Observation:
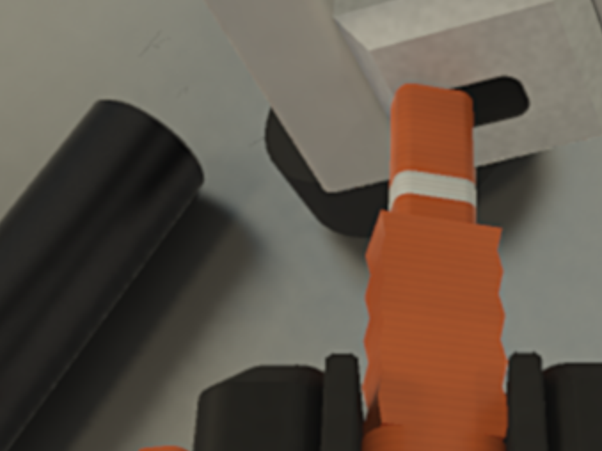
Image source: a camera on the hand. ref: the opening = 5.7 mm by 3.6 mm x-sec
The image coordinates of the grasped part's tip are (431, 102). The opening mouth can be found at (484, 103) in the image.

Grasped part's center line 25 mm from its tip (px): (434, 422)
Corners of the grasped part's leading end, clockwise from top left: (398, 79), (475, 92), (463, 124), (388, 112)
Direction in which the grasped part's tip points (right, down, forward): [-0.01, -0.82, 0.57]
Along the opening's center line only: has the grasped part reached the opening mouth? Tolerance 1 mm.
Yes
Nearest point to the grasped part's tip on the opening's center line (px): (484, 106)
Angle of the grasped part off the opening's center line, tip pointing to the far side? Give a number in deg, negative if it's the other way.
-4
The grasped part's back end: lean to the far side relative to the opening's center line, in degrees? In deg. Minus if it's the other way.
4
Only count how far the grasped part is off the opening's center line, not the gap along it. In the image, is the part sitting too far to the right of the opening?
No
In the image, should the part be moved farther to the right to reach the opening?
Yes
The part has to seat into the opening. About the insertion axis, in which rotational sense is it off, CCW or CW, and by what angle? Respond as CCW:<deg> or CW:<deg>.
CW:35
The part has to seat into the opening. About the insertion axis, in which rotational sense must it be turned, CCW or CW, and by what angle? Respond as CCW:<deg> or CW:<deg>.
CCW:35
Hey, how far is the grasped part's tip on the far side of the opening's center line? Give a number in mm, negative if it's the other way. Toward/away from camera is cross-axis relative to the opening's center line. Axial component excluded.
-0.1
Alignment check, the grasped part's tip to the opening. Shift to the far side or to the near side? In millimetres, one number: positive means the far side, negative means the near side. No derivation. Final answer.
0.1
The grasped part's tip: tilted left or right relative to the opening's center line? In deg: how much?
Left, 3°
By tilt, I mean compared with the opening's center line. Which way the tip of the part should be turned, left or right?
It should be turned to the right.
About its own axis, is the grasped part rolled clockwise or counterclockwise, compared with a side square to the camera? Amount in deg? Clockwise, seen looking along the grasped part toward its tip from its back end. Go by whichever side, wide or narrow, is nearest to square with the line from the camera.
Clockwise, 14°
